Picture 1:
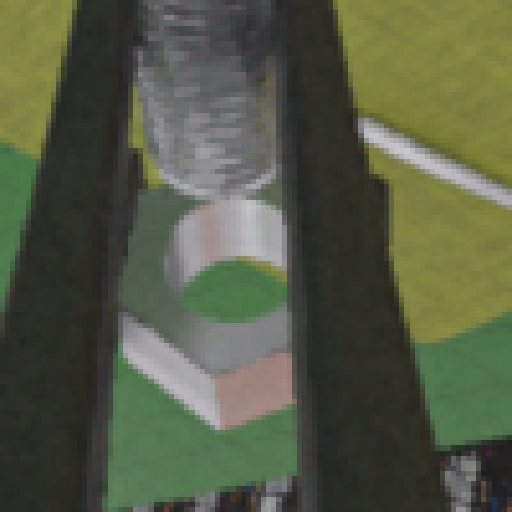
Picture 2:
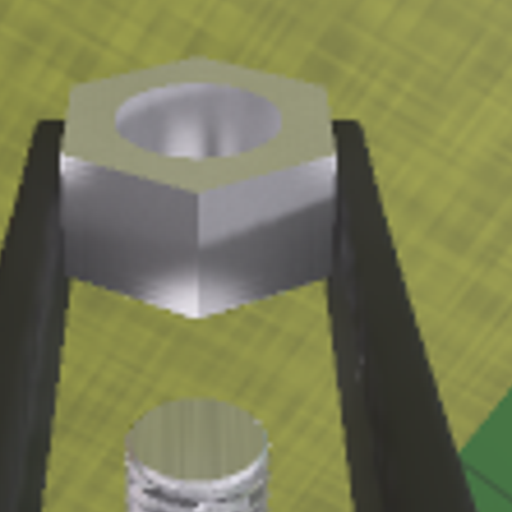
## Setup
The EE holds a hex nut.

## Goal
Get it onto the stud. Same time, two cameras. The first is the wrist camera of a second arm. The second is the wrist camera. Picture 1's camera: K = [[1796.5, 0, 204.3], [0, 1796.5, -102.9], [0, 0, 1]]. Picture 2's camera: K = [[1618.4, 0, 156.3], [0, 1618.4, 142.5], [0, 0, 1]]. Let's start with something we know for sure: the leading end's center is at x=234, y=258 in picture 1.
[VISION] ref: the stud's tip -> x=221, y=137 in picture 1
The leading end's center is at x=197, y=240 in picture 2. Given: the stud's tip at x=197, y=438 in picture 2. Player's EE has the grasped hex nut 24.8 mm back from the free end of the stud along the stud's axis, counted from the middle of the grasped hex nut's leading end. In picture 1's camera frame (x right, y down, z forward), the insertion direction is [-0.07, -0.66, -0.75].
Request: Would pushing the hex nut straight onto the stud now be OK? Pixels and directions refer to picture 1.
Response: Yes. It's lined up and straight, so guide it straight on.
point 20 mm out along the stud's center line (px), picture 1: x=232, y=236
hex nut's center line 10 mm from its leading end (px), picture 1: x=239, y=301
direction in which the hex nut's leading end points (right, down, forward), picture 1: [-0.07, -0.66, -0.75]
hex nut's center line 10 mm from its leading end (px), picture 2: x=198, y=152
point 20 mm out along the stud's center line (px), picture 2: x=197, y=280
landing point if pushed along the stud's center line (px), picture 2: x=197, y=438
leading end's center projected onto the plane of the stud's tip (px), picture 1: x=221, y=137
